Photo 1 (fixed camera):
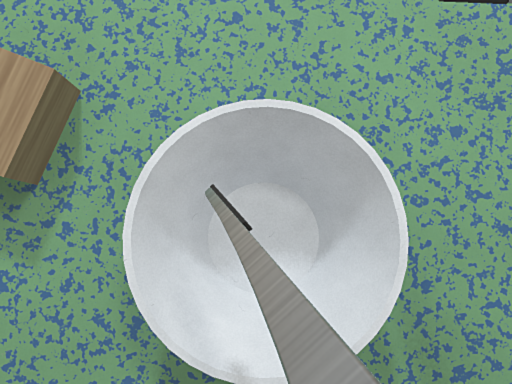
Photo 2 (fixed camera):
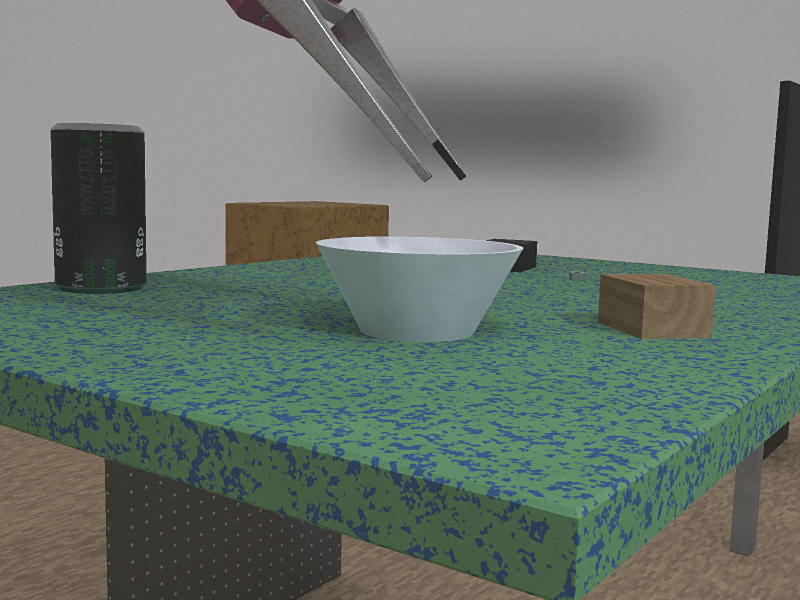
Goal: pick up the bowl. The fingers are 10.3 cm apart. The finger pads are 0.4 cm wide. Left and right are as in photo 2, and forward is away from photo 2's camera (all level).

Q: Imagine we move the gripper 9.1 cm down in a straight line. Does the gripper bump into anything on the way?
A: Yes.
